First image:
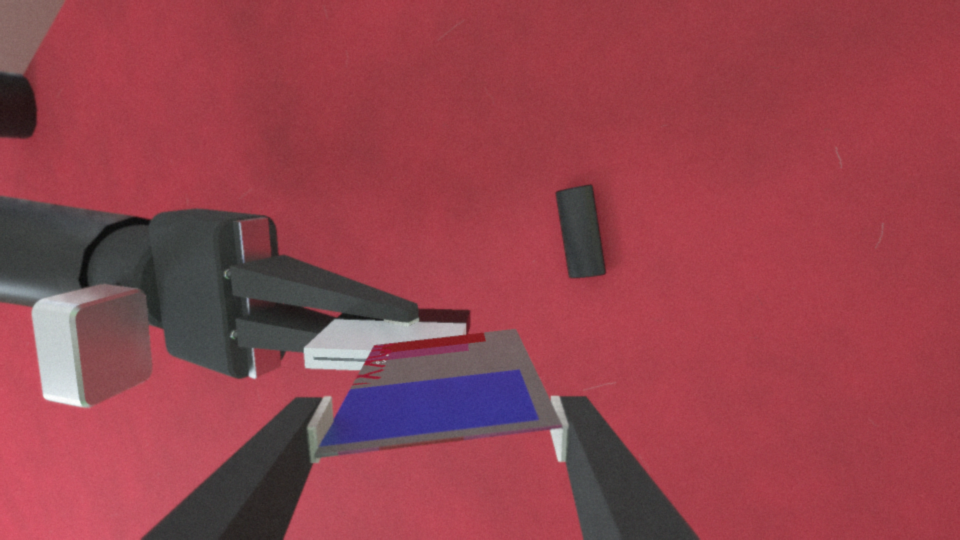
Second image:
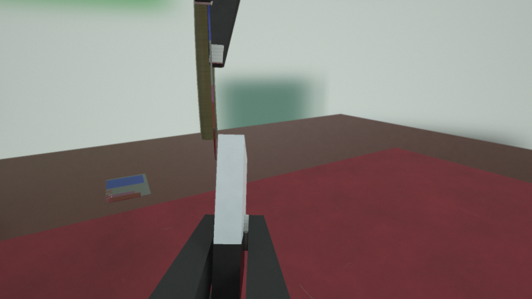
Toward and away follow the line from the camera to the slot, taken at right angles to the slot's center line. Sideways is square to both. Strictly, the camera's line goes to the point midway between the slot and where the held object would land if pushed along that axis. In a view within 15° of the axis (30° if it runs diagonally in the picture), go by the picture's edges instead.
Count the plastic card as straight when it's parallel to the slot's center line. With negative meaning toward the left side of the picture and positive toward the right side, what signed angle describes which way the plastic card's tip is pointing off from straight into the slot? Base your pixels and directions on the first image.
-4°

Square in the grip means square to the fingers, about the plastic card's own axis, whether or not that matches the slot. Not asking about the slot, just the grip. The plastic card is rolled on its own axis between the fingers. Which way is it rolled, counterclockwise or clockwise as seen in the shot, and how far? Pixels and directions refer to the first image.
Counterclockwise, 6°

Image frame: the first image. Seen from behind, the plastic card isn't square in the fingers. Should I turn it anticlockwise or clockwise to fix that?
clockwise

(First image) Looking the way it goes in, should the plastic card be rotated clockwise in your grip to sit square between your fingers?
Yes

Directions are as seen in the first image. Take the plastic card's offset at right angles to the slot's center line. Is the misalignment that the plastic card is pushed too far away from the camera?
No

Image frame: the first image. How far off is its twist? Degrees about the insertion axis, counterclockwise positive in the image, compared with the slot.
+6

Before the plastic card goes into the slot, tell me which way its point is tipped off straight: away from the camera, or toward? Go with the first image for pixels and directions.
Away

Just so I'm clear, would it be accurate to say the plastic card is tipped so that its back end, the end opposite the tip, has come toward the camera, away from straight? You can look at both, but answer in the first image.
Yes

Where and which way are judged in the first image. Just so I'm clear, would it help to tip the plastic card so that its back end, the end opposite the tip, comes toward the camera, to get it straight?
No

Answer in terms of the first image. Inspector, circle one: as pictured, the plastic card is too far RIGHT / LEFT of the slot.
Right
